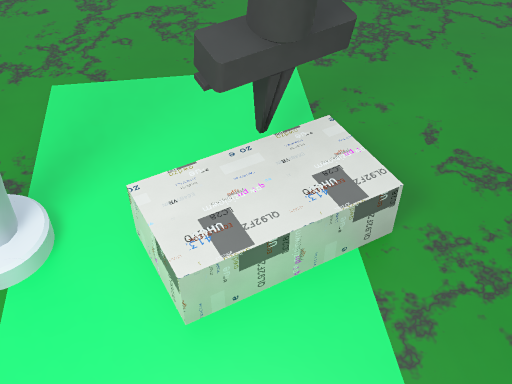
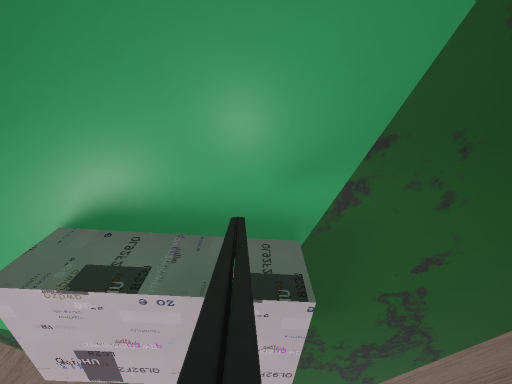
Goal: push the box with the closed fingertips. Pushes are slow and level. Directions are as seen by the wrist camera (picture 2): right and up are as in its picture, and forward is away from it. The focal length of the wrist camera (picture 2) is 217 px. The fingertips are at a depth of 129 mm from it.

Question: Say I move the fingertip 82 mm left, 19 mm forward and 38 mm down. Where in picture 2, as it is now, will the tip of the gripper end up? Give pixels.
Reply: (119, 272)

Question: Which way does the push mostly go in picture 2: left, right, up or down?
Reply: left

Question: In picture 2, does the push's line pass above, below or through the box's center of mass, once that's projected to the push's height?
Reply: Above it

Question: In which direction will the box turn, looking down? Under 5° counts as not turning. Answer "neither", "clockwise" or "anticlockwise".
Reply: anticlockwise

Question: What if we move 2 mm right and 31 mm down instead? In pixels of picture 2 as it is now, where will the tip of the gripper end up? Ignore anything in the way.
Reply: (241, 272)

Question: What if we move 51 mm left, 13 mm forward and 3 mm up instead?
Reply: (162, 213)

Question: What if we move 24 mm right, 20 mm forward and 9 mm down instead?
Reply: (275, 229)

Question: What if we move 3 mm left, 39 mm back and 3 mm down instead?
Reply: (224, 240)

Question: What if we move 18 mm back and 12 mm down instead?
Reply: (235, 248)

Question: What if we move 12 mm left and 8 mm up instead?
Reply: (218, 206)

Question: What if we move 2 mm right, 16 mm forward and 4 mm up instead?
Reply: (242, 210)
